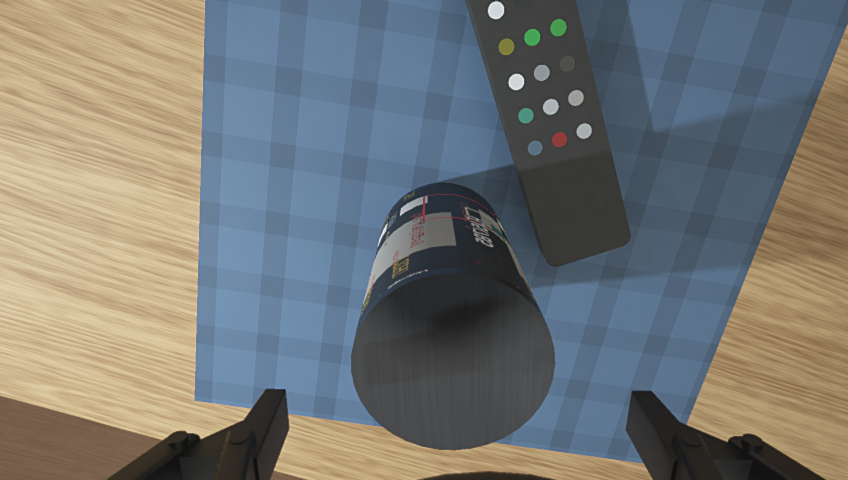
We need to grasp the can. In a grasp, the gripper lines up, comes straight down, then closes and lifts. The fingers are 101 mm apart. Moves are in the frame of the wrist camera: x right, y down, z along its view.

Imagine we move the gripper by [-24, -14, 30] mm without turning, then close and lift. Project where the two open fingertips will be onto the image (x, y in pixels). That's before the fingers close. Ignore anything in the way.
[243, 341] and [528, 343]

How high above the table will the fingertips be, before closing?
105 mm

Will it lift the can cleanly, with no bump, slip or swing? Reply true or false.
false

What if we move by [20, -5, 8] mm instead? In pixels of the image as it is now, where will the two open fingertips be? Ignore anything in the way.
[357, 386] and [681, 388]

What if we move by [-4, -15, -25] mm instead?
[243, 380] and [650, 382]

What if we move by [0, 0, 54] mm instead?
[323, 365] and [575, 366]
